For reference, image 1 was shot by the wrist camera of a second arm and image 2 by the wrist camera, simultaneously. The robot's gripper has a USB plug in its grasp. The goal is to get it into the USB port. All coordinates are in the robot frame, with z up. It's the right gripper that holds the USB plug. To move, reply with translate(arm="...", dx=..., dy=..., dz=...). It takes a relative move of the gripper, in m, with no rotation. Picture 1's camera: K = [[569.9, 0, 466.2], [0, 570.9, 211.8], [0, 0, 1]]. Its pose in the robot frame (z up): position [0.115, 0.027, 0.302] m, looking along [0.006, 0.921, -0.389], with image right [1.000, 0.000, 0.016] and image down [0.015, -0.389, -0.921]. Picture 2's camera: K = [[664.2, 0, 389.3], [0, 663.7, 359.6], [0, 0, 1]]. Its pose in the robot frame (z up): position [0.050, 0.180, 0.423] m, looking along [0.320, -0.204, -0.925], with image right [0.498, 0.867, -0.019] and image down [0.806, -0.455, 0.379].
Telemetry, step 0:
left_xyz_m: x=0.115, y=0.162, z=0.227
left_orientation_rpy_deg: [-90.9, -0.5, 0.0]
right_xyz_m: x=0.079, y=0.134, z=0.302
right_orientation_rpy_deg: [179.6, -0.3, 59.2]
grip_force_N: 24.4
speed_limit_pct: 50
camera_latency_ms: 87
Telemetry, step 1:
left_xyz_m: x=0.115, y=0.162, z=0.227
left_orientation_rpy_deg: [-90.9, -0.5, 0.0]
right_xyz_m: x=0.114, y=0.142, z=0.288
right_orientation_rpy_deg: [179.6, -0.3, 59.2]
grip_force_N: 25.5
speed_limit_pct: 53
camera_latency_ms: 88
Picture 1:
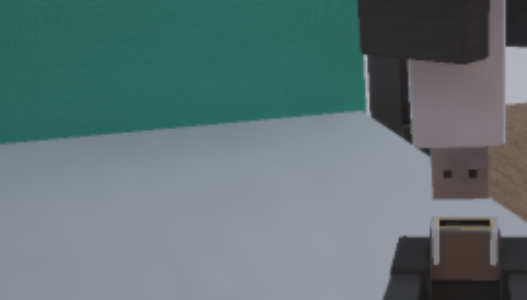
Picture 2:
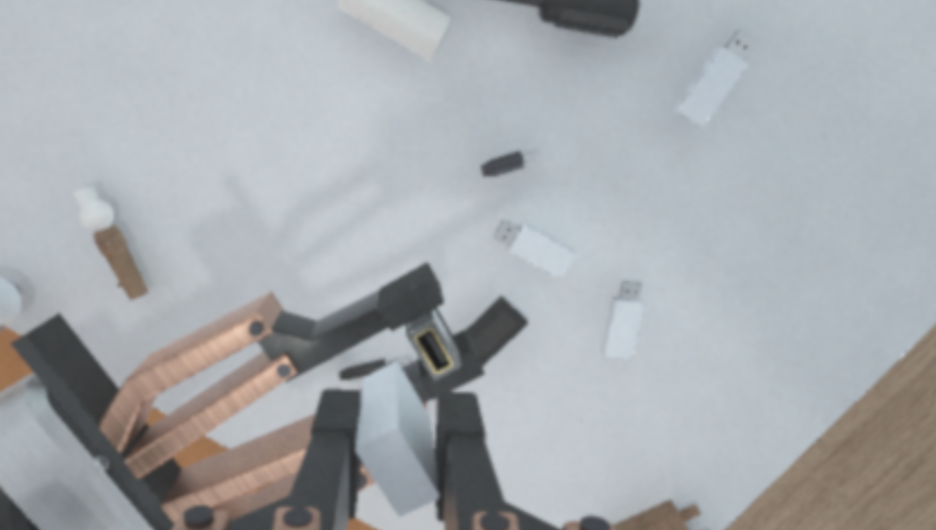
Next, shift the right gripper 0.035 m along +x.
translate(arm="right", dx=0.035, dy=0.000, dz=0.000)
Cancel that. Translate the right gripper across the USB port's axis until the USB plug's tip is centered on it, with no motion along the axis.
translate(arm="right", dx=0.001, dy=0.011, dz=0.000)
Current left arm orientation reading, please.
[-90.9, -0.5, 0.0]
